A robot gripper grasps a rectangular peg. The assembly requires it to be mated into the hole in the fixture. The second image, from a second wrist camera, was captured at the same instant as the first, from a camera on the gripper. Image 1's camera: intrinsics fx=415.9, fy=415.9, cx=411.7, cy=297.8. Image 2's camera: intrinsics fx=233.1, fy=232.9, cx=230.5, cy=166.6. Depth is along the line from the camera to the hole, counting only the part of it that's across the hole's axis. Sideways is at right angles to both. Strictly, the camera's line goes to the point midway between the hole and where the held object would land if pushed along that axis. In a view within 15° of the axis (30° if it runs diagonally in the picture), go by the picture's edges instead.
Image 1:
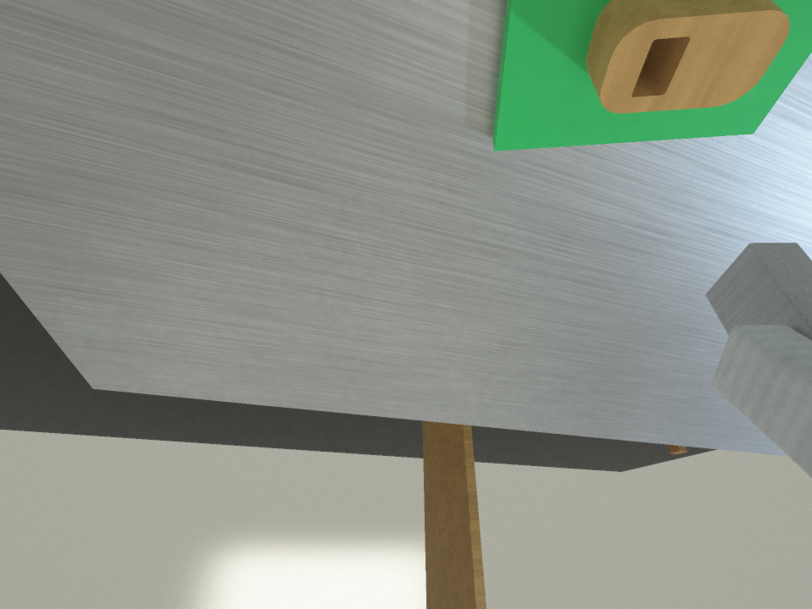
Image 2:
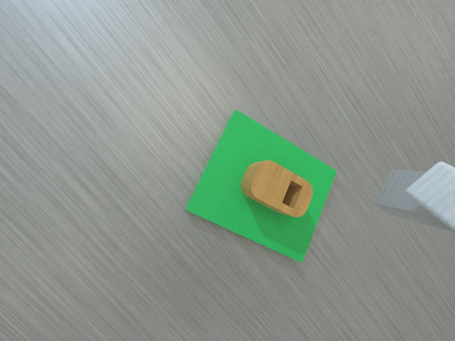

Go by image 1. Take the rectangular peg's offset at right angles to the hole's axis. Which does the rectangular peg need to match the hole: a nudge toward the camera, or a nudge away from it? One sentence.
It needs a nudge toward the camera.

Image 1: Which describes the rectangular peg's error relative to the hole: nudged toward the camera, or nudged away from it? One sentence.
It's nudged away from the camera.

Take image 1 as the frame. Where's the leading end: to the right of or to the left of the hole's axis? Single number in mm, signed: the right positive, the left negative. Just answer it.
-4.5

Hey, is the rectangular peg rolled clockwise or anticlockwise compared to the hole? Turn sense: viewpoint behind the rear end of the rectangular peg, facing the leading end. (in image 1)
Clockwise

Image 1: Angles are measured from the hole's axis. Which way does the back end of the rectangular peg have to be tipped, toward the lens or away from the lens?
Away from the lens

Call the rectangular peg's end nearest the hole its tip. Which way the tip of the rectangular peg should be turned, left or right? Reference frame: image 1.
It should be turned to the right.

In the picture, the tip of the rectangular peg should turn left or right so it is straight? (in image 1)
right
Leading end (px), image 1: (747,270)
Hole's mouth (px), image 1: (659,68)
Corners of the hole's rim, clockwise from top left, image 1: (653,39), (691,36), (664,94), (630,97)
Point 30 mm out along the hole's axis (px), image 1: (696,132)
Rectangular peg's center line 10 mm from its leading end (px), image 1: (772,305)
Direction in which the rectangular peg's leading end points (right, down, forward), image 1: [0.00, -0.78, 0.63]
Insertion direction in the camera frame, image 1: [-0.01, -0.85, 0.53]
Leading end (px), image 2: (390,192)
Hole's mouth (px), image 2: (292,194)
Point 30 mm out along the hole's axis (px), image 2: (321,197)
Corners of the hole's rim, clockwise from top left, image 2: (291,180), (302,186), (293,208), (282,202)
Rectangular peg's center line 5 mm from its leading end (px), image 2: (401,193)
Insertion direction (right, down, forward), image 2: [-0.30, 0.06, 0.95]
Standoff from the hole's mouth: 70.1 mm
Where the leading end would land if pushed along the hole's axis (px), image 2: (296,187)
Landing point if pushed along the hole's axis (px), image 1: (648,87)

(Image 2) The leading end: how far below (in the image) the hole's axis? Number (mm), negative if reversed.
-5.1

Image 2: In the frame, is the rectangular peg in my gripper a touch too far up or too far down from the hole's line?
up
